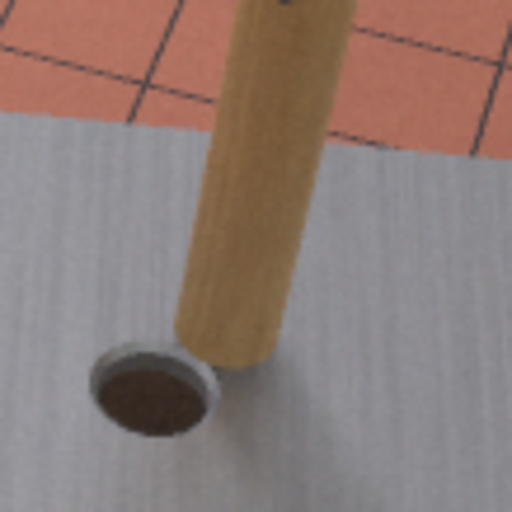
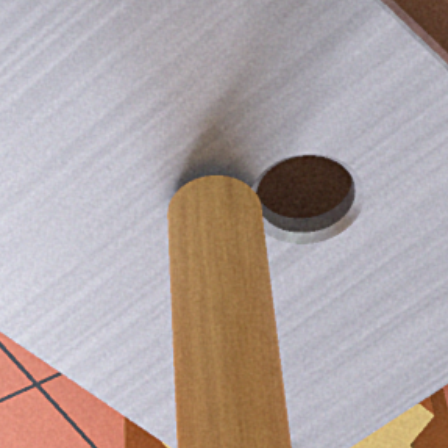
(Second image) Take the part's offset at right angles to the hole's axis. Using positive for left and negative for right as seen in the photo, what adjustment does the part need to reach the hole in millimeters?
-10.9 mm
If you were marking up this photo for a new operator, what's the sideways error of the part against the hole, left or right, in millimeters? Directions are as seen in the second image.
Left, 10.9 mm
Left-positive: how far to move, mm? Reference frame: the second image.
-10.9 mm
